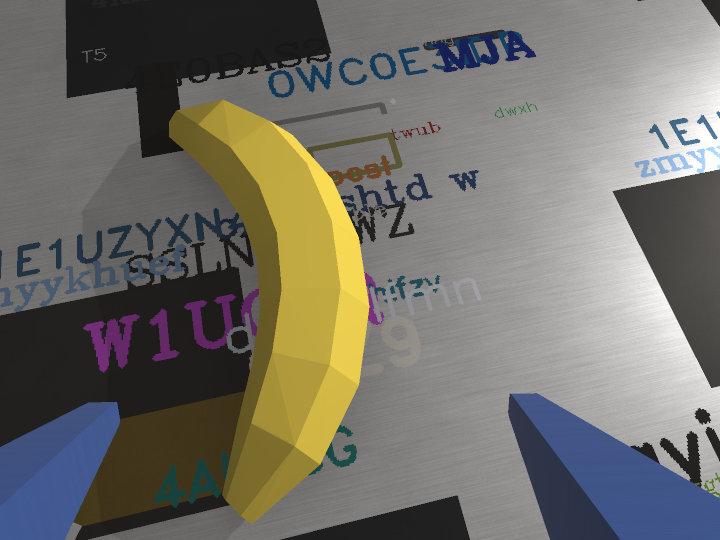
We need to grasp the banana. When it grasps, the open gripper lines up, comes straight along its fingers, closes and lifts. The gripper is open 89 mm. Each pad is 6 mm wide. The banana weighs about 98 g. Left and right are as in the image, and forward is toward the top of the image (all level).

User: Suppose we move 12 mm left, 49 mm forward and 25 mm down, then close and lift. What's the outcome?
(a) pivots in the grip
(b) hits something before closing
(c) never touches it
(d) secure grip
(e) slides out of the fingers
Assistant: e

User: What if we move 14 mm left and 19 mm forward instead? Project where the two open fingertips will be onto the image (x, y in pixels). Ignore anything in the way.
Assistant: (75, 333) and (442, 326)

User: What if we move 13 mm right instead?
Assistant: (176, 411) and (566, 403)

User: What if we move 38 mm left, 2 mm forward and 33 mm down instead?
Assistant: (25, 431) and (344, 424)
